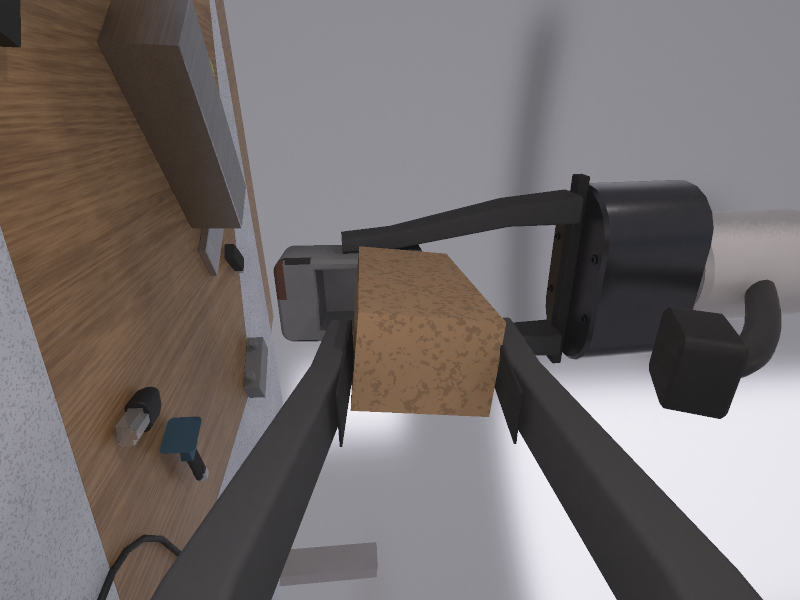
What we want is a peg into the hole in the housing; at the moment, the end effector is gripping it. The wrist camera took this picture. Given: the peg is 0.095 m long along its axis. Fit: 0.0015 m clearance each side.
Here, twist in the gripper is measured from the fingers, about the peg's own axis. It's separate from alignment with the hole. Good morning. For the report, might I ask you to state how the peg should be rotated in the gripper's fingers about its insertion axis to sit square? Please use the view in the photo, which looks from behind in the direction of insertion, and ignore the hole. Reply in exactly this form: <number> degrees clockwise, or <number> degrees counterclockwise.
6.5 degrees counterclockwise

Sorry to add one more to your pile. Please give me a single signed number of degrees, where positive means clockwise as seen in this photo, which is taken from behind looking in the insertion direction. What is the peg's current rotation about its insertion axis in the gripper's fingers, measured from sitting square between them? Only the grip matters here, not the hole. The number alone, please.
6.5

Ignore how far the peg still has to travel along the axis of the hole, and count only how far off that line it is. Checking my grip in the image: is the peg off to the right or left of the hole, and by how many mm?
Right, 17.9 mm

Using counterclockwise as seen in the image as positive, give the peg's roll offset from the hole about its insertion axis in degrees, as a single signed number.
-6.7

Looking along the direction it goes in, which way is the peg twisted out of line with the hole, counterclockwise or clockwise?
It's twisted 6.7° clockwise out of line.

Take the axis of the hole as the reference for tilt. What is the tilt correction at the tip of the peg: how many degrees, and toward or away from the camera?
7.2° toward the camera

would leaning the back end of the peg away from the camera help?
yes

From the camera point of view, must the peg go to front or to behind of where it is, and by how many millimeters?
To behind, 13.7 mm

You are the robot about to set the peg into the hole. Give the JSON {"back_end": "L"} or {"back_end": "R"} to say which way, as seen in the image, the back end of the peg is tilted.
{"back_end": "R"}

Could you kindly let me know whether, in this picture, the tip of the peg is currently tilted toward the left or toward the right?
The tip is tilted toward the left.
